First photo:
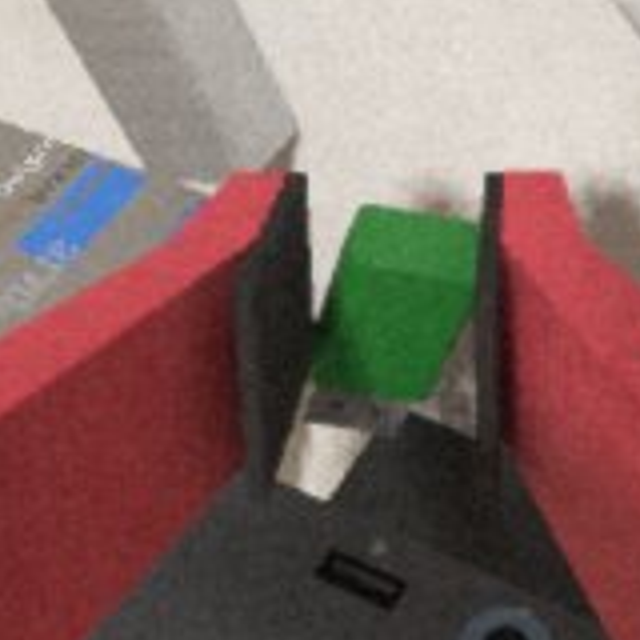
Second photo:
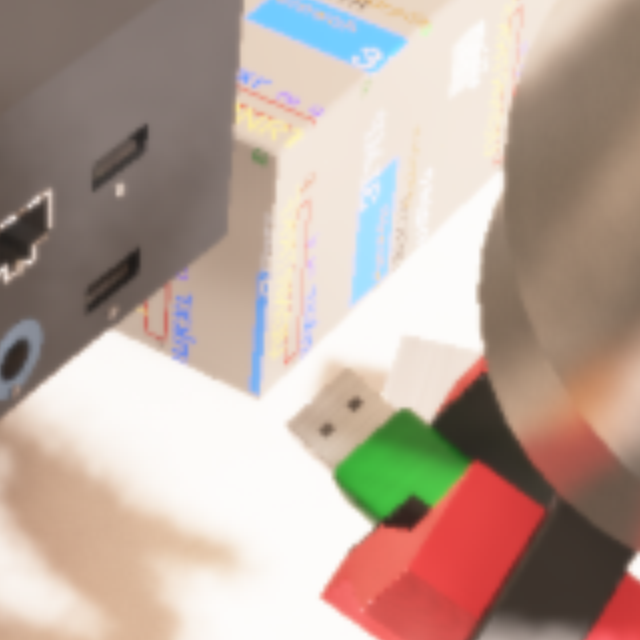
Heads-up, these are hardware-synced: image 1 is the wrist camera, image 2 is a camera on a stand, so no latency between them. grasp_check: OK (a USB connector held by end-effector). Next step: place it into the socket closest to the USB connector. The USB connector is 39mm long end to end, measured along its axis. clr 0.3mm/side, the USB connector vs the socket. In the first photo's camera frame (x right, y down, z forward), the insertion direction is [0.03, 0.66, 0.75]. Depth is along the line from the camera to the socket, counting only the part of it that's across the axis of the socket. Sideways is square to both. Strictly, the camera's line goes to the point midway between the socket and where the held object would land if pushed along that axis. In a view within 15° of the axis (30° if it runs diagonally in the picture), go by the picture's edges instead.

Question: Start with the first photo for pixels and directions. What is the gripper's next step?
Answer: Swing the USB connector's back end 13.7 degrees left and 12.1 degrees to the far side, pivoting on its tip. Roll it 26.3 degrees clockwise, as seen from its back end. Shift the USB connector 1.4 mm left and 1.9 mm to the near side. Then guide it straight in.
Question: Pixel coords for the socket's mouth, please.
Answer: (360, 579)
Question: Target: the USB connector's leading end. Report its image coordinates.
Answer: (349, 413)
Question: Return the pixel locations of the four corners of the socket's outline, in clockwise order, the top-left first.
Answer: (330, 546), (409, 583), (390, 612), (311, 575)
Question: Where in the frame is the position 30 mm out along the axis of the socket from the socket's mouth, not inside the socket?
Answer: (343, 453)
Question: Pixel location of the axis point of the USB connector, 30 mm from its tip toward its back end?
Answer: (402, 289)
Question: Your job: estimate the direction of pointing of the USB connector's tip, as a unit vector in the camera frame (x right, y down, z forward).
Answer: [-0.23, 0.51, 0.83]
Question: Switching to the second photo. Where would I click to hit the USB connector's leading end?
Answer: (320, 403)
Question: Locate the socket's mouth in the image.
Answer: (112, 281)
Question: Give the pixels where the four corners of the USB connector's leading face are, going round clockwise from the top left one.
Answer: (282, 422), (347, 364), (357, 383), (292, 441)
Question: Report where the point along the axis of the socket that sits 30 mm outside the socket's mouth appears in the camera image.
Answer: (288, 372)
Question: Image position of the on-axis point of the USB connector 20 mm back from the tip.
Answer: (412, 486)
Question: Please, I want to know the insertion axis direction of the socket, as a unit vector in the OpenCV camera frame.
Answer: [-0.77, -0.31, 0.55]
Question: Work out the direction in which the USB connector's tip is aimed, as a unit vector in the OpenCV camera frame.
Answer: [-0.54, -0.39, 0.75]
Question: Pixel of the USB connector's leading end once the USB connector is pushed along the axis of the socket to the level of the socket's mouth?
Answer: (112, 294)
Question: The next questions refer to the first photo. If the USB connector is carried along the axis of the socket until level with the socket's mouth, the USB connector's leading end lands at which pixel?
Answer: (369, 565)
